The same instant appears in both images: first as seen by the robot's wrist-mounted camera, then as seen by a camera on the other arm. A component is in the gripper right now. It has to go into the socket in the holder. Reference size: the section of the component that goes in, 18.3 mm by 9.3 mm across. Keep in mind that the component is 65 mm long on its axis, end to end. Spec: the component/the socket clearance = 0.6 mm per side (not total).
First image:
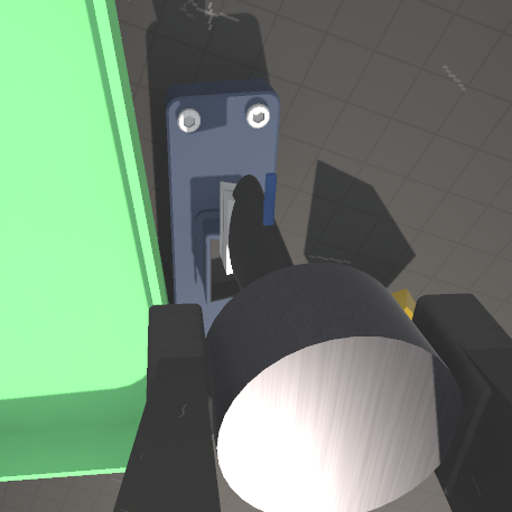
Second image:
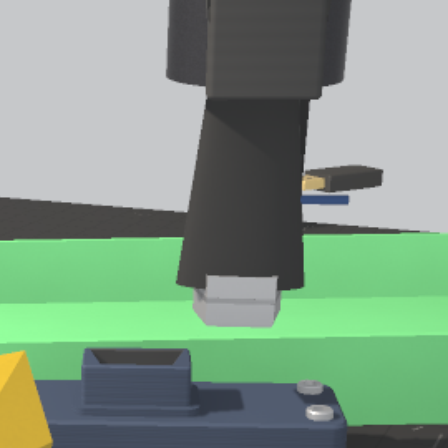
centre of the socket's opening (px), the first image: (231, 270)
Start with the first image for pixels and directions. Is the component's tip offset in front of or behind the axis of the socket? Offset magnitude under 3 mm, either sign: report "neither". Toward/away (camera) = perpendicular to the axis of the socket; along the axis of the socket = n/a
in front
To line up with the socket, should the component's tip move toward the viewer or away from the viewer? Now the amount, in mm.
away, 20.1 mm
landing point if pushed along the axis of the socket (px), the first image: (235, 199)
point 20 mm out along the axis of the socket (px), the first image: (240, 317)
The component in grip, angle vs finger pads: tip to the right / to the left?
left
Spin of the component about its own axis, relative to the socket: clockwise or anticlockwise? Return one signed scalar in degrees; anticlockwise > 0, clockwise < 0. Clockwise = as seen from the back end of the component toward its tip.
0
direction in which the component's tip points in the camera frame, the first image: [-0.01, -0.52, 0.85]
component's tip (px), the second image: (237, 319)
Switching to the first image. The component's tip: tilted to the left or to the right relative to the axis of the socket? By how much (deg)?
left, 3°
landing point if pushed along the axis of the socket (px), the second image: (235, 358)
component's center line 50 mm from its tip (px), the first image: (302, 361)
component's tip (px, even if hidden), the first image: (239, 215)
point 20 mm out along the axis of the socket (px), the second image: (138, 264)
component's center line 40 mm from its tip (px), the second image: (250, 125)
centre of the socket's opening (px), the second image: (136, 356)
